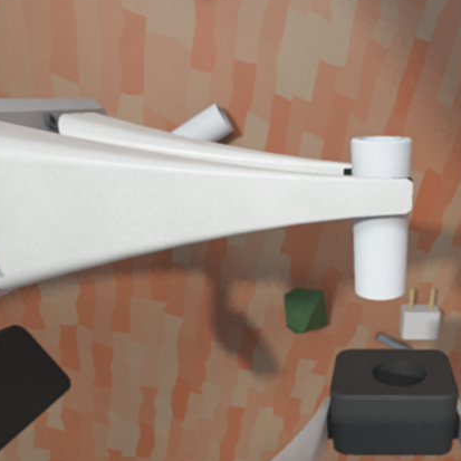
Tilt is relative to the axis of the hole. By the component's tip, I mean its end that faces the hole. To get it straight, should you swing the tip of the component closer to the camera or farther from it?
closer
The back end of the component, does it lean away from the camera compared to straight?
No
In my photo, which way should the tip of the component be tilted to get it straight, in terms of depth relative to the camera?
Toward the camera
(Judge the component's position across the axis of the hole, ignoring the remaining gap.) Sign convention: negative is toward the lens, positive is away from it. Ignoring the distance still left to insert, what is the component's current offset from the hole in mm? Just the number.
9.4
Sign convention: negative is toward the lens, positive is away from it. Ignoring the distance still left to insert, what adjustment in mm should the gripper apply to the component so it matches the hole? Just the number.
-9.4
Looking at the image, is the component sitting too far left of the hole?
Yes
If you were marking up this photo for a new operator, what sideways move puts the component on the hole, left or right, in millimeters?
Right, 8.1 mm
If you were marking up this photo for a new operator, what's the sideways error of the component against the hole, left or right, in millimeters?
Left, 8.1 mm
